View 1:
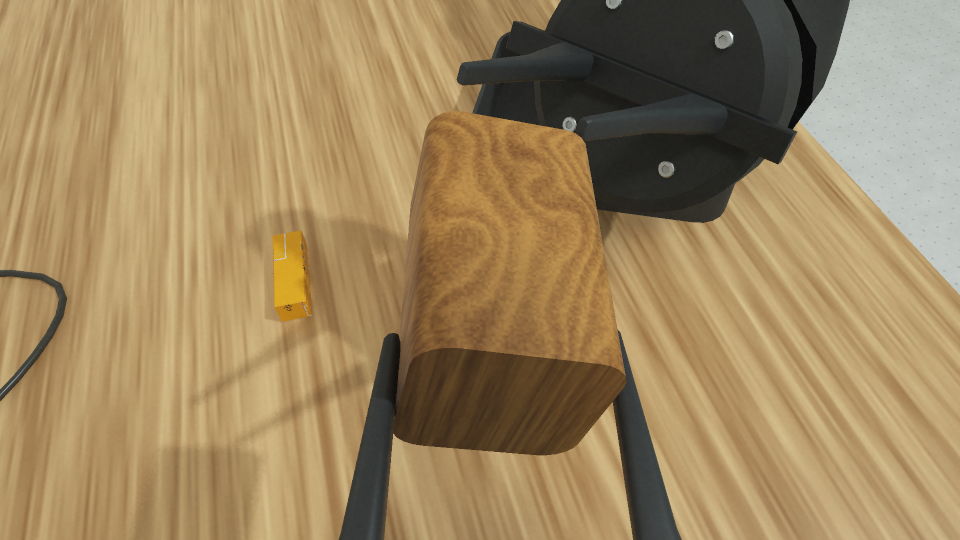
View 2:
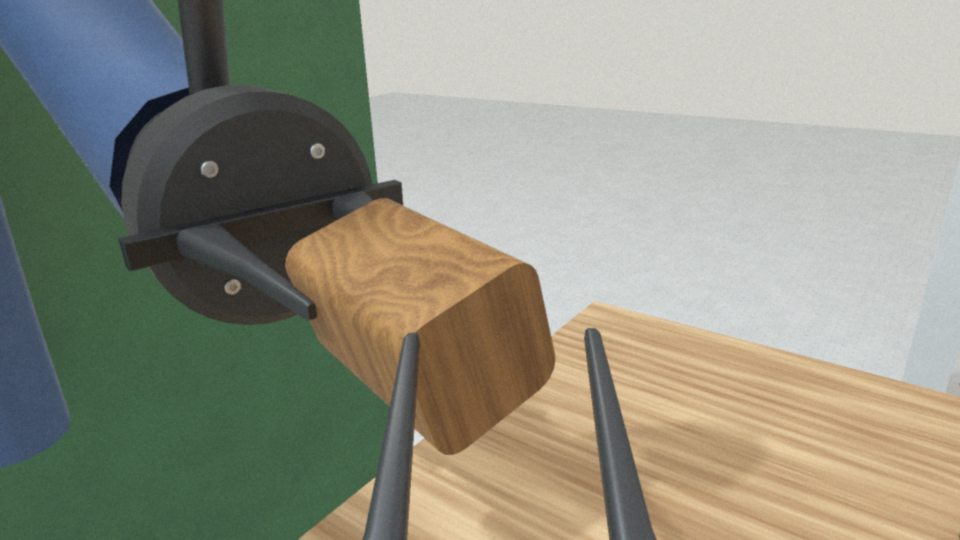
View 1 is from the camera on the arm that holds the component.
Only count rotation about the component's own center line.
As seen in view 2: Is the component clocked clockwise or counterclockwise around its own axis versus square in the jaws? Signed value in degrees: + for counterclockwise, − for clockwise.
15
